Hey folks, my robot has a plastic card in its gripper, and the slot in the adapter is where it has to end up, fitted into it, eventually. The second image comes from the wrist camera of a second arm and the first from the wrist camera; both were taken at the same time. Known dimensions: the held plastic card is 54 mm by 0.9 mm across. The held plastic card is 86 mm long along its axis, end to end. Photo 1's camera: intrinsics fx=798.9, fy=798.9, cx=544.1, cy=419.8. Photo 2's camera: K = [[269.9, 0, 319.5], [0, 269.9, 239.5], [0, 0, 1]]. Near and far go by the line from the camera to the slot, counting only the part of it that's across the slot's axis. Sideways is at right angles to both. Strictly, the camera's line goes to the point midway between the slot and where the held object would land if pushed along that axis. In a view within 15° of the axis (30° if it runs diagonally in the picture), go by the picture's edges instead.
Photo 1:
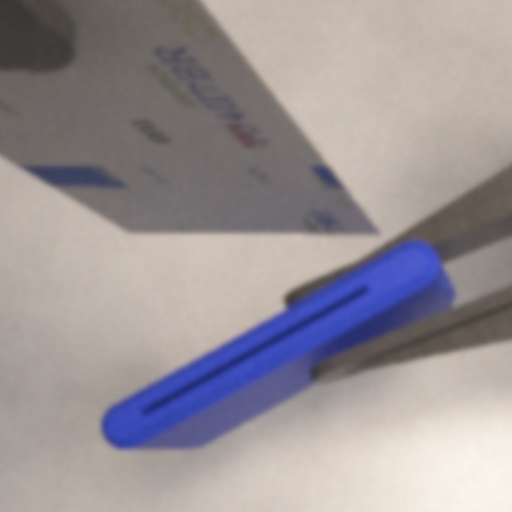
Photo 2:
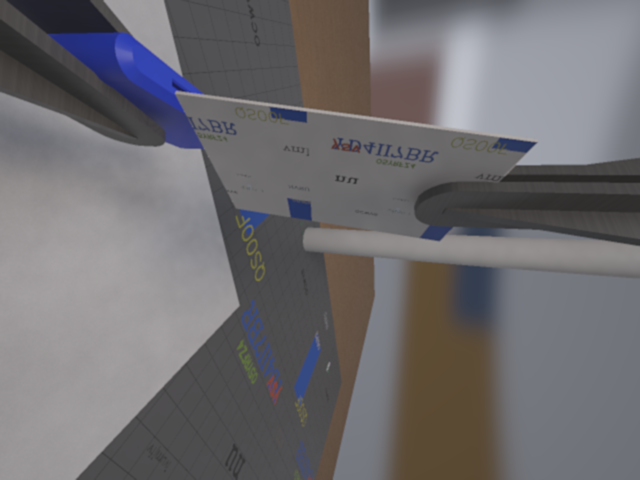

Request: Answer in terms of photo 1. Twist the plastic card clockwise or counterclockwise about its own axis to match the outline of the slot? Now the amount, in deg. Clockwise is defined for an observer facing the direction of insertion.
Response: Counterclockwise, 31 degrees

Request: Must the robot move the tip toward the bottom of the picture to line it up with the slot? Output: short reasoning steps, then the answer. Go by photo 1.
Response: Tip at (254, 232), slot at (253, 350)
Gap along the axis ≈ 4.8 mm
Pushed straight in, it lands at (263, 238)
Its miss has a component of 103.9 px toward the top of the picture
Scale that way ≈ 4.71 px/mm
Offset = 103.9 / 4.71 = 22.1 mm
Final answer: Yes

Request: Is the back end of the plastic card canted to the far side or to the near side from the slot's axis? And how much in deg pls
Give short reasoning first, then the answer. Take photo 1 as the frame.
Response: Tip at (254, 232)
50 mm back along its center line: (108, 112)
If it were straight, that would be at (130, 140)
The difference has a component of 34.5 px to the far side
At about 6.86 px/mm, that's 34.5 / 6.86 = 5.0 mm
Its back end leans asin(5.0 / 50) = 6° that way, so its tip points to the near side
Final answer: Far side, 6 degrees

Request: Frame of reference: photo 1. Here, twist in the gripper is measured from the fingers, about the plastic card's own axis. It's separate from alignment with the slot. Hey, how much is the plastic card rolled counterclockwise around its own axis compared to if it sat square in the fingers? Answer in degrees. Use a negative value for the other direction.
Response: 0

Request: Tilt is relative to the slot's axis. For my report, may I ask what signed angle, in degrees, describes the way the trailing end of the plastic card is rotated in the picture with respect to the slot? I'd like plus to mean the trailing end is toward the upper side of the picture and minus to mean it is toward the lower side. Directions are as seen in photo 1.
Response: +2°

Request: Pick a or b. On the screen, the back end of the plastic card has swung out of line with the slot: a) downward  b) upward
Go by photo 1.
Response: b
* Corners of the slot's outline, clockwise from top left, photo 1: (143, 408), (359, 288), (362, 293), (146, 413)
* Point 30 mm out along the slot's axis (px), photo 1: (191, 330)
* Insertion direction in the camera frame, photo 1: [0.00, 0.03, 1.00]
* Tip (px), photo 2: (213, 165)
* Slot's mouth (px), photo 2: (219, 117)
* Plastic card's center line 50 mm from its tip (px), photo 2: (361, 187)
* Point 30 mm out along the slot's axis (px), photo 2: (297, 118)
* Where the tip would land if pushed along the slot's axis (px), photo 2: (200, 164)
